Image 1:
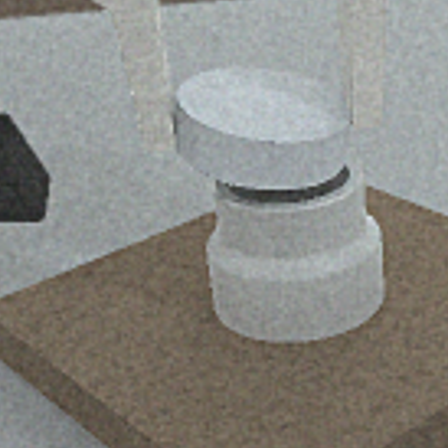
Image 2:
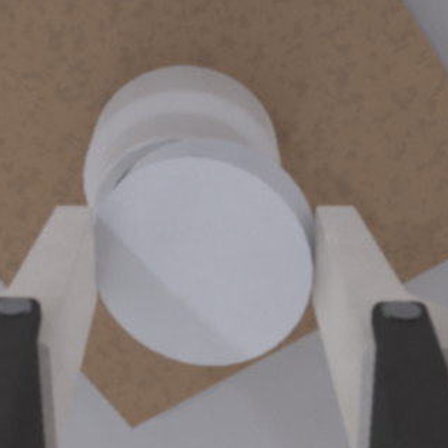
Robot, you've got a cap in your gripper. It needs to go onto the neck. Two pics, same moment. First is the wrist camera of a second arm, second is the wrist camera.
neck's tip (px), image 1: (288, 177)
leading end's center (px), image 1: (260, 149)
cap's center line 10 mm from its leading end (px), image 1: (264, 108)
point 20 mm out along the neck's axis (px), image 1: (280, 94)
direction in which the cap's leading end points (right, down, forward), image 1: [-0.15, 0.84, 0.52]
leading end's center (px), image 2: (210, 238)
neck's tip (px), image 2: (180, 219)
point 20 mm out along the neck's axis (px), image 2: (176, 274)
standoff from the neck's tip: 7.6 mm
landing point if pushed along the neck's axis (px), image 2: (209, 219)
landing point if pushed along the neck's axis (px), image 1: (263, 180)
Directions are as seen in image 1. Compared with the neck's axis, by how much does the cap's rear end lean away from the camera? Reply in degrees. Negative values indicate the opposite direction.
-5
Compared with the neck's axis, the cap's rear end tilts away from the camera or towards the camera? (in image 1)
towards
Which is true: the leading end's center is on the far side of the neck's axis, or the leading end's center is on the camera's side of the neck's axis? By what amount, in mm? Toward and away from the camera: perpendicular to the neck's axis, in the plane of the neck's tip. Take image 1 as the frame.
camera's side, 0.4 mm
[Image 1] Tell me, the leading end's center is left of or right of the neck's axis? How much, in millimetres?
left, 5.7 mm
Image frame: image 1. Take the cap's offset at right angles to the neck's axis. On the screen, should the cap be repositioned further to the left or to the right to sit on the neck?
It should be repositioned further to the right.
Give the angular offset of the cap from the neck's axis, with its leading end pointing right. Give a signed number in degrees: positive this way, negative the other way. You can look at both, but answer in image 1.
-11
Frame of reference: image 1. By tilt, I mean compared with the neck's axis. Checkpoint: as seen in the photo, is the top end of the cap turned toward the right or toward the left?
right
